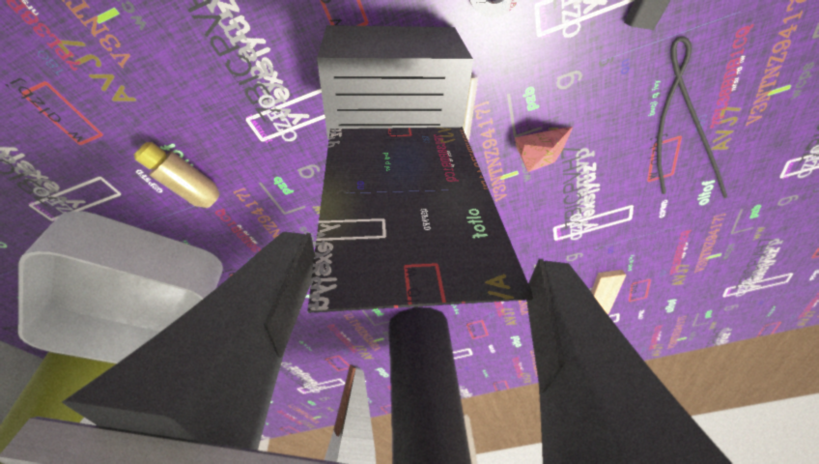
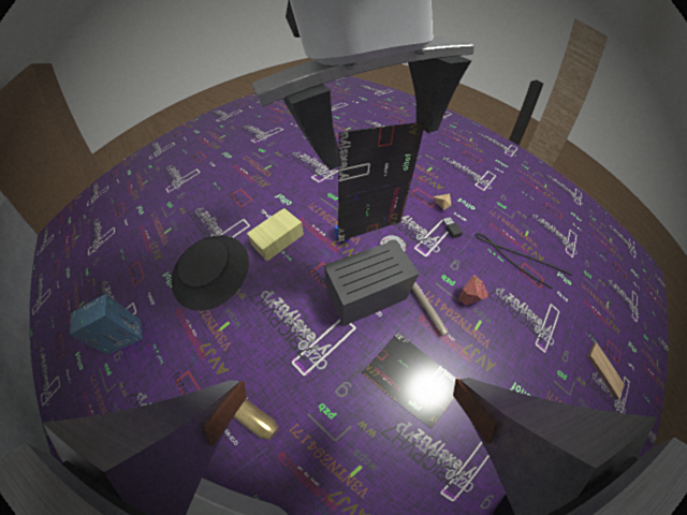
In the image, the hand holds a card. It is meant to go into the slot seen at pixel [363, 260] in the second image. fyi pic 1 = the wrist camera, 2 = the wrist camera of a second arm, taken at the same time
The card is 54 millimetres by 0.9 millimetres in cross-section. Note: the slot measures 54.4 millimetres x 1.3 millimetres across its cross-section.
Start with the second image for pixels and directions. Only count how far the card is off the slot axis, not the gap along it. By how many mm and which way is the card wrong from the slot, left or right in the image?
3.0 mm right

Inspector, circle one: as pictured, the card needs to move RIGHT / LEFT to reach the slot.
Left

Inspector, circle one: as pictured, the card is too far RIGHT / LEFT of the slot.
Right

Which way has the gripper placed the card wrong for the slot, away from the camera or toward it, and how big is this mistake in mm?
Toward the camera, 2.5 mm.
